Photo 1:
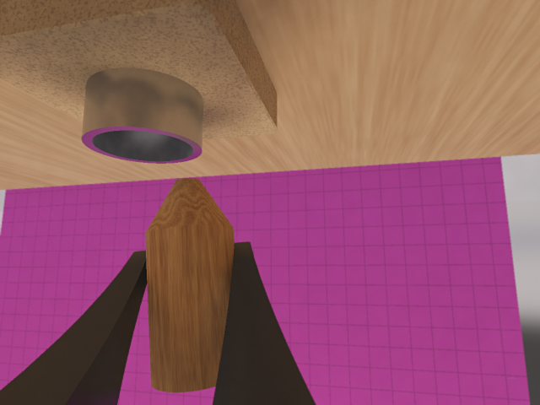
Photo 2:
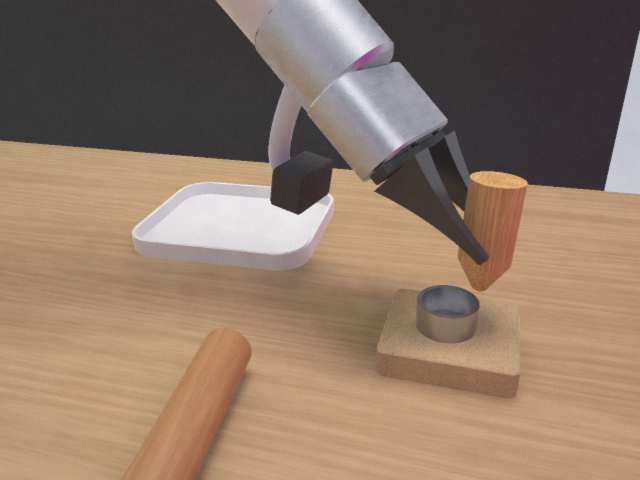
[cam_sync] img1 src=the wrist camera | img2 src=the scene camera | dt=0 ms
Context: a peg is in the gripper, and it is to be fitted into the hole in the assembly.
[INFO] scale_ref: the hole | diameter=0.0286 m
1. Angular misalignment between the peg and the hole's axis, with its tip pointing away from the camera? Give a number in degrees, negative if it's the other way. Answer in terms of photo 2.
-4
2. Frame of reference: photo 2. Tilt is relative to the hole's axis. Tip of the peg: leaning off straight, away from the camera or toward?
Toward
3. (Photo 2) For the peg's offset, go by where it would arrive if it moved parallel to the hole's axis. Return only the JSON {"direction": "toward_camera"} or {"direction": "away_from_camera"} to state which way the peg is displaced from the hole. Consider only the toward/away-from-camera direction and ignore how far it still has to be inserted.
{"direction": "away_from_camera"}
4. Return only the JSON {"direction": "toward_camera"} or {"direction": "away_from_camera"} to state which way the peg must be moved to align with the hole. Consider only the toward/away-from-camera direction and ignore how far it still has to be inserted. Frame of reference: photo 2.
{"direction": "toward_camera"}
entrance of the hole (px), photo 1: [145, 147]
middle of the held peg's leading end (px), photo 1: [187, 180]
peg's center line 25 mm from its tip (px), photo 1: [191, 255]
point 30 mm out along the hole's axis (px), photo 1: [139, 248]
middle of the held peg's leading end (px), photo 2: [479, 287]
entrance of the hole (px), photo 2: [448, 300]
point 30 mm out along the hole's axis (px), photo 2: [453, 252]
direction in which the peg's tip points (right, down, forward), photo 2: [-0.05, 0.92, 0.40]
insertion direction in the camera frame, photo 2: [0.01, 0.89, 0.45]
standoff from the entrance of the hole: 6.9 mm
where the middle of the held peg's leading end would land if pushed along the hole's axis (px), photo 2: [477, 298]
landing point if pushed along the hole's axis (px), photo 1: [188, 160]
